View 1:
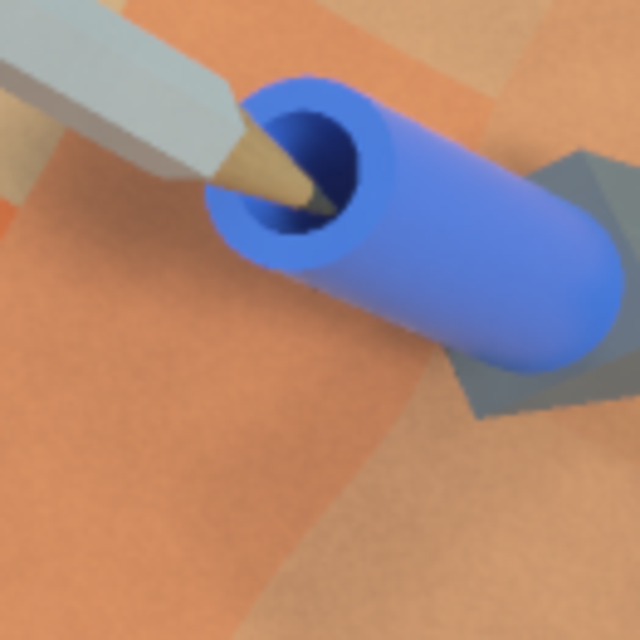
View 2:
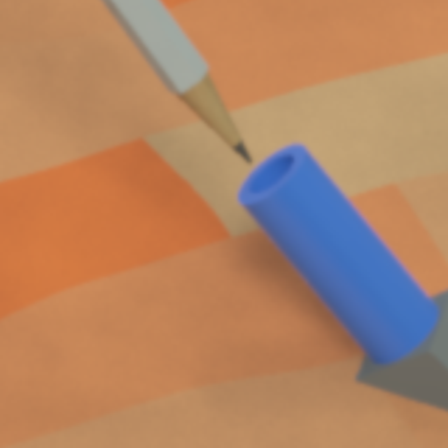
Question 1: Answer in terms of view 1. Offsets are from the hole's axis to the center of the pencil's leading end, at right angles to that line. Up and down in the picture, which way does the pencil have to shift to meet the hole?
Up
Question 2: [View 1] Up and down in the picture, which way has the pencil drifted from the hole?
Down
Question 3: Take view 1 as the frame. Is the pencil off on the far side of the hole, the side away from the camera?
No
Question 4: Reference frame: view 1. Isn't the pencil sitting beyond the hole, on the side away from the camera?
No
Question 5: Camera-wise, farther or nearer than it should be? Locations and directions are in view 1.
Nearer
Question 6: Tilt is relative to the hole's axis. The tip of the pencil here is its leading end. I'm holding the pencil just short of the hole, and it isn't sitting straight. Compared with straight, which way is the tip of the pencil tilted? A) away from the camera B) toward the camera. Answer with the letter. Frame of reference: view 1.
B
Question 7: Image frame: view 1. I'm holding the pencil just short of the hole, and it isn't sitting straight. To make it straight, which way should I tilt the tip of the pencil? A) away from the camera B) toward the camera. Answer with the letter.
A
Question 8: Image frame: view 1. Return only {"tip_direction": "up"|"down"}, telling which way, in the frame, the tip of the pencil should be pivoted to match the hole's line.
{"tip_direction": "up"}
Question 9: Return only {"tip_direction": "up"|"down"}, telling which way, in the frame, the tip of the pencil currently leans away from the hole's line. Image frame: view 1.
{"tip_direction": "down"}
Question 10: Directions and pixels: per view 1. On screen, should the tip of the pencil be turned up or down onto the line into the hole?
up
